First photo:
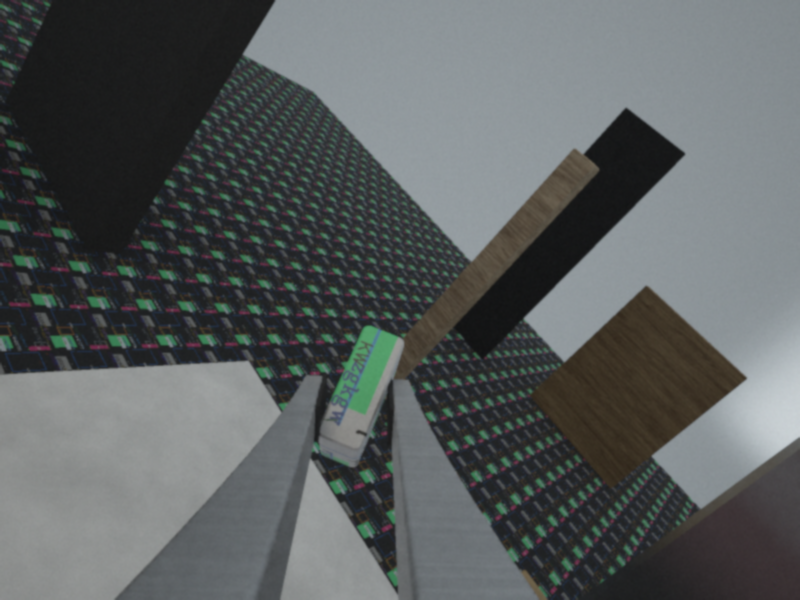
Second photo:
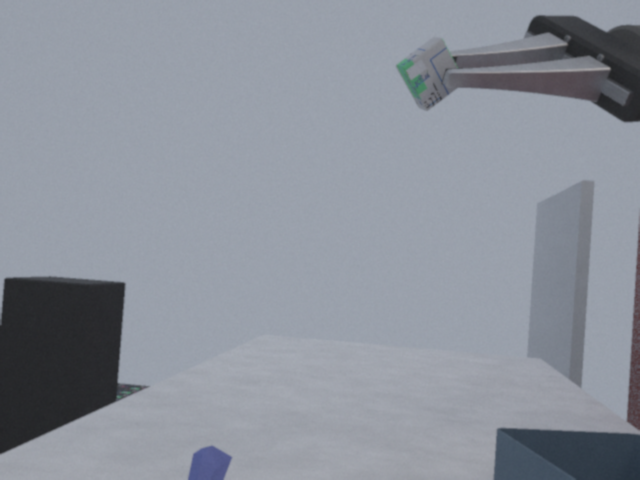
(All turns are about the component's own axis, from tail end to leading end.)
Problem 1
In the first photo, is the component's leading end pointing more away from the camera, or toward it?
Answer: Away
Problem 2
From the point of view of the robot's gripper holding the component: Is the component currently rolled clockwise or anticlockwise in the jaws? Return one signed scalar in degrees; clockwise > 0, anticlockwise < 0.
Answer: 20
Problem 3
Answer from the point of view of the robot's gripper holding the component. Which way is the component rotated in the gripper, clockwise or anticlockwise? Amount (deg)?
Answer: 20° clockwise
